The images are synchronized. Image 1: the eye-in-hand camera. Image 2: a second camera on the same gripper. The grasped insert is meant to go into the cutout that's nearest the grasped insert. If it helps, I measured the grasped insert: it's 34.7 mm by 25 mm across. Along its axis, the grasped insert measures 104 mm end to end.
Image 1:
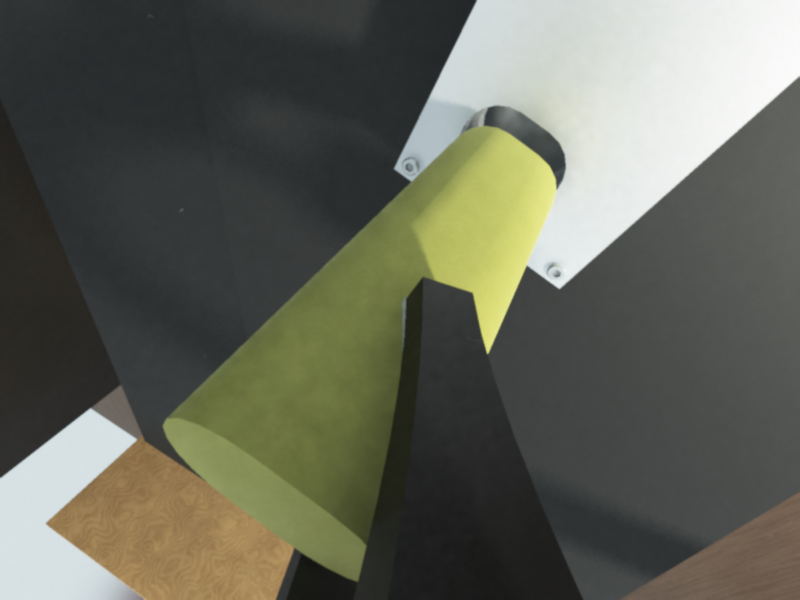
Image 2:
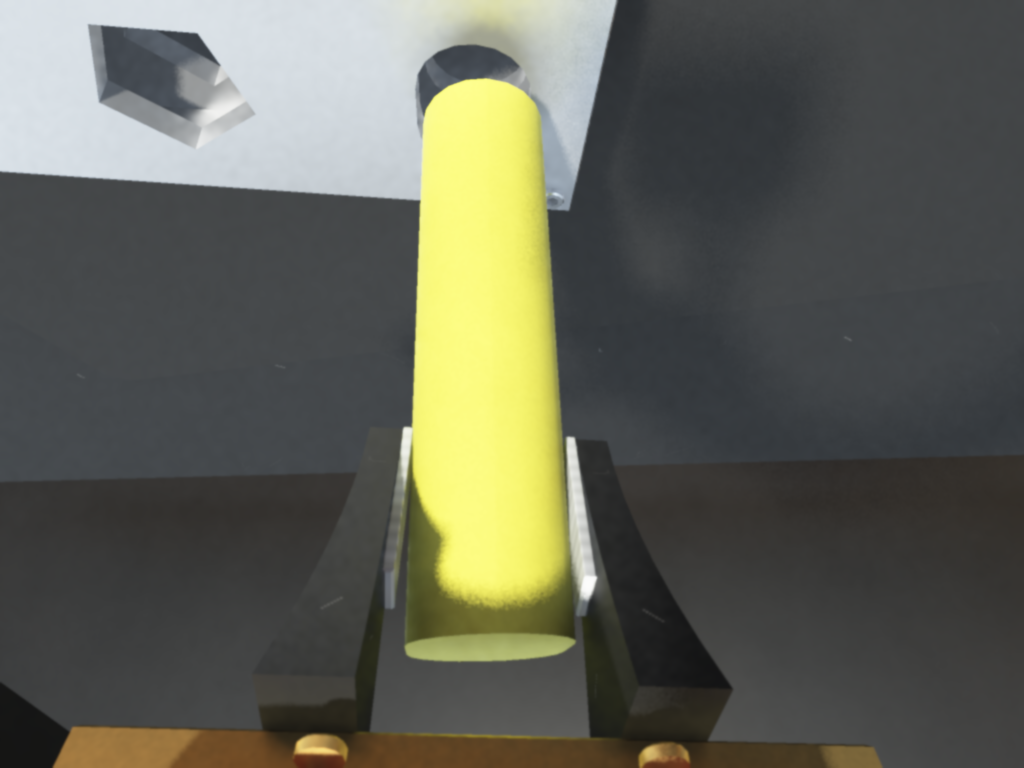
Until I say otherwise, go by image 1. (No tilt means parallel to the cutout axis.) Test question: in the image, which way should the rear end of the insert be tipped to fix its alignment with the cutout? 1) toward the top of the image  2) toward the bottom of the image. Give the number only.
1
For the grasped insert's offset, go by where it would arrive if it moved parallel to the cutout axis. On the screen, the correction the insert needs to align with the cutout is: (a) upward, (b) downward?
(a) upward
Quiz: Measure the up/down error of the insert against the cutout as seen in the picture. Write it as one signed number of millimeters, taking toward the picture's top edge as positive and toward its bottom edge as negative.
-2.7 mm
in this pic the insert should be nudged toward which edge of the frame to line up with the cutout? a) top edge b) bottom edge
a
